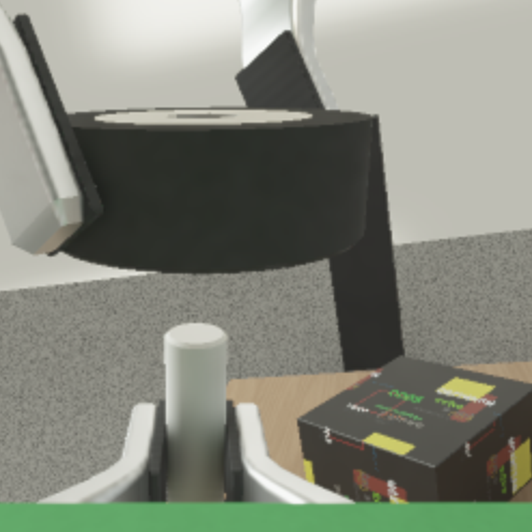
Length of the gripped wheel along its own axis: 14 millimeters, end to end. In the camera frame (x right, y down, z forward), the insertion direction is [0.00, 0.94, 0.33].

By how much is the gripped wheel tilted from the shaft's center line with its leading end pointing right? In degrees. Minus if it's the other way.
1
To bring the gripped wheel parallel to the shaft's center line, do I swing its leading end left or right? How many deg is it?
Left, 1°
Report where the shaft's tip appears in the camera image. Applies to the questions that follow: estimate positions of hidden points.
[195, 332]
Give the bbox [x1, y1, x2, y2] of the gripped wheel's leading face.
[45, 202, 363, 276]
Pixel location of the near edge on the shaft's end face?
[195, 343]
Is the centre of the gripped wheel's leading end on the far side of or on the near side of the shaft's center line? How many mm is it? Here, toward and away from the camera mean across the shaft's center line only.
Far side, 0.9 mm
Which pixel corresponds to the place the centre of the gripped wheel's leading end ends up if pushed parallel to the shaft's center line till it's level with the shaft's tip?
[203, 330]
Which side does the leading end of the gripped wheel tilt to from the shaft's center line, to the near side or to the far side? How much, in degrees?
0°
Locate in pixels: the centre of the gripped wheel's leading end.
[204, 231]
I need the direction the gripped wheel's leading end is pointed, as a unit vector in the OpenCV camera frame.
[0.01, 0.94, 0.33]
